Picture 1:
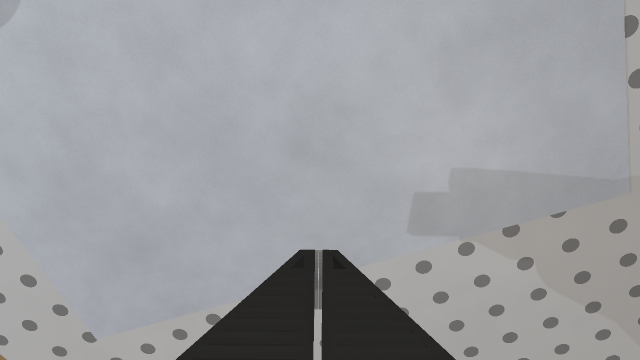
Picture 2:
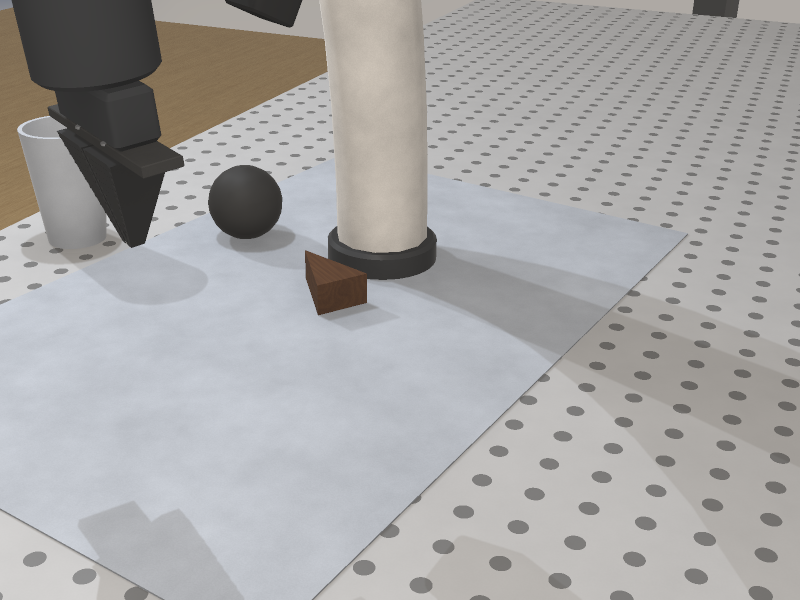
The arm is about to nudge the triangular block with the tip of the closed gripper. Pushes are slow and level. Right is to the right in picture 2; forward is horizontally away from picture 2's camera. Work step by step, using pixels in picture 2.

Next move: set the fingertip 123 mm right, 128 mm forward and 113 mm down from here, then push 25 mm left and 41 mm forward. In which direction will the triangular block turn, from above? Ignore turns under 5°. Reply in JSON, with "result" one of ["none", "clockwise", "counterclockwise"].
Center of mass: (329, 283)
Path: (366, 318) to (334, 292)
The line of the push goes through the center of mass.
That leaves almost no lever to turn it.
Answer: {"result": "none"}
